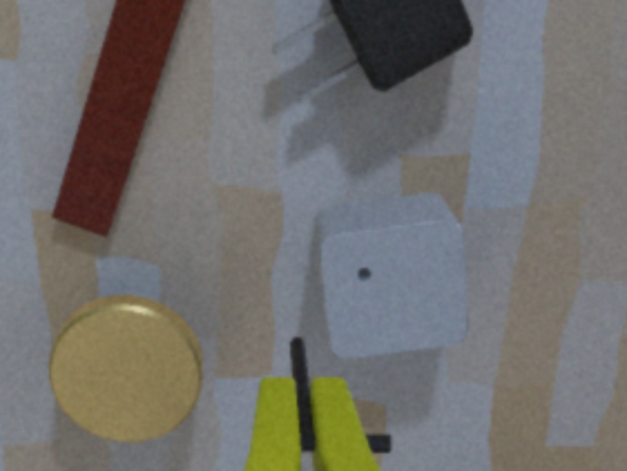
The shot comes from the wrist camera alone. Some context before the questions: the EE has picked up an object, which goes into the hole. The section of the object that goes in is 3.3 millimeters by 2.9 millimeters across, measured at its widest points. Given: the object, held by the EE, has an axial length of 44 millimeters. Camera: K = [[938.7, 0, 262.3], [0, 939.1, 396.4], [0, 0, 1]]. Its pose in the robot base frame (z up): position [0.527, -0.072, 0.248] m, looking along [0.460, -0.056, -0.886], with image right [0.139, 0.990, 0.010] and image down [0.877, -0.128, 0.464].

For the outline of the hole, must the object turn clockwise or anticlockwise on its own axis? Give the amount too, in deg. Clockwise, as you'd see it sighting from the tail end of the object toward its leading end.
Hard to tell from this view: probably between 16° clockwise and 26° anticlockwise. I'd look again from closer, or from another side.
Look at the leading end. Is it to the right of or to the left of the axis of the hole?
left
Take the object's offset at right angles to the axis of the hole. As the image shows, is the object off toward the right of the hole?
No
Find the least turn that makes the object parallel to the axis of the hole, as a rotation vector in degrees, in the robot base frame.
[0, 0, 0]
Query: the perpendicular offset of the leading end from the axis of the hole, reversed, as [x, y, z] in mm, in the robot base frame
[0.4, 18.5, 0.0]
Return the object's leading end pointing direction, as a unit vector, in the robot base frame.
[0.00, 0.00, -1.00]
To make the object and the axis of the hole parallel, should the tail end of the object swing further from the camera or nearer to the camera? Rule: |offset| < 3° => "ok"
ok
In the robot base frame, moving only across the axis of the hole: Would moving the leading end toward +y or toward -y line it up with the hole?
+y
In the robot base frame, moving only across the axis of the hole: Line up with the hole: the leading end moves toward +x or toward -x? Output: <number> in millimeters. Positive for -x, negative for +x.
-0.4
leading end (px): (297, 342)
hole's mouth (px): (364, 274)
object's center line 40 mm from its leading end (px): (305, 434)
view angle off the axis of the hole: 21°
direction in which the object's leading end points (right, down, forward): [-0.01, -0.47, 0.89]
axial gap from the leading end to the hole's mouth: 36.4 mm
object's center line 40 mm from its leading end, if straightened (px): (306, 434)
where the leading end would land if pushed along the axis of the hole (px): (291, 283)
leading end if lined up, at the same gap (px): (381, 333)
